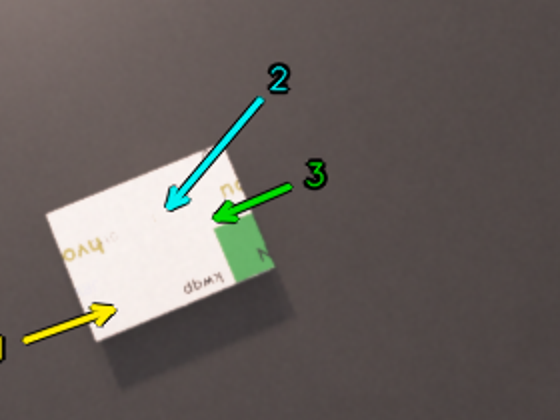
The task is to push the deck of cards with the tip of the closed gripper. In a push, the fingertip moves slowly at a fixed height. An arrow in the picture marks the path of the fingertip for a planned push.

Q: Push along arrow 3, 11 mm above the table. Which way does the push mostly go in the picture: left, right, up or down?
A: left

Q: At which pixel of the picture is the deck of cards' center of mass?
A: (160, 242)

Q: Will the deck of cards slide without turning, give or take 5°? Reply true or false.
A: true
